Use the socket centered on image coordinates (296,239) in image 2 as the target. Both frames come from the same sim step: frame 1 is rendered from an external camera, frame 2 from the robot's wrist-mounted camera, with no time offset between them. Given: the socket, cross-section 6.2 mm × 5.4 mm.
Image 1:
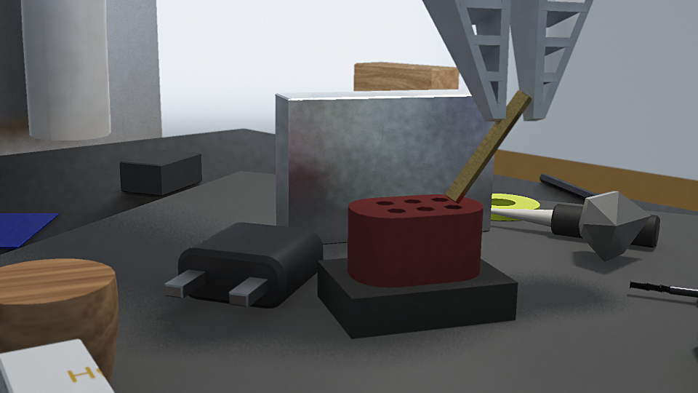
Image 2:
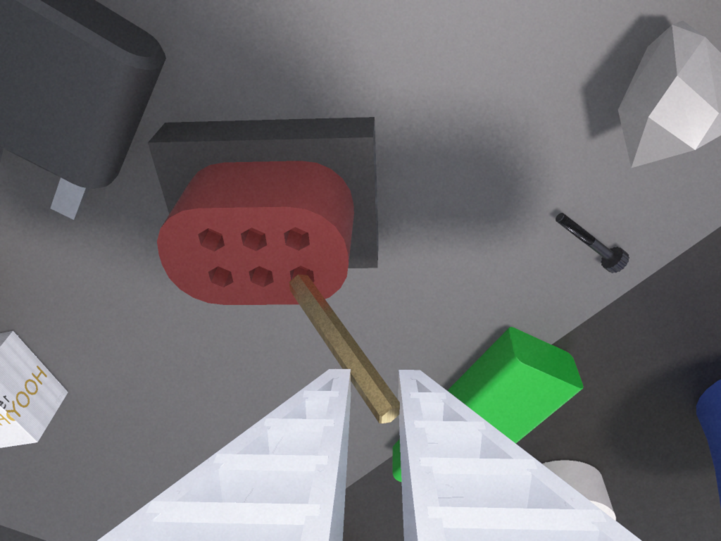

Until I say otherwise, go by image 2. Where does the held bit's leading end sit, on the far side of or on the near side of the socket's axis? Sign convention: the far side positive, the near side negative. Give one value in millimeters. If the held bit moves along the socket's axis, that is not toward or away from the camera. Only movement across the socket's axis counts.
9.8
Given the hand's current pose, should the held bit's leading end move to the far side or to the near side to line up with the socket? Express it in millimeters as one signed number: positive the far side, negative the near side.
-9.8
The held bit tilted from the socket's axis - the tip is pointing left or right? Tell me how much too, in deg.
left, 33.1 deg
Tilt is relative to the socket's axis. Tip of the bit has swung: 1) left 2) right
1
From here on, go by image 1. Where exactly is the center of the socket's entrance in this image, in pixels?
(439, 199)
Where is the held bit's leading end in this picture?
(451, 199)
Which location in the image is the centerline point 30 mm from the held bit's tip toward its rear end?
(507, 119)
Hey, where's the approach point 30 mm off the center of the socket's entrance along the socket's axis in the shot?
(443, 107)
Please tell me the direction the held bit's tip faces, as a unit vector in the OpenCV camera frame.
[-0.56, 0.82, 0.14]
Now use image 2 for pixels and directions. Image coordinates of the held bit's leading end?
(298, 282)
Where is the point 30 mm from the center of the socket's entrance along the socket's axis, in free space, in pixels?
(272, 335)
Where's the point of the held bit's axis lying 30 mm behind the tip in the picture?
(365, 377)
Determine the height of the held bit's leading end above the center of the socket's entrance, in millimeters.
2.4 mm
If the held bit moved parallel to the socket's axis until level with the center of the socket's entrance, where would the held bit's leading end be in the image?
(299, 275)
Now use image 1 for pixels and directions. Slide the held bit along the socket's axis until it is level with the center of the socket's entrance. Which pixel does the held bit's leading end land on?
(451, 207)
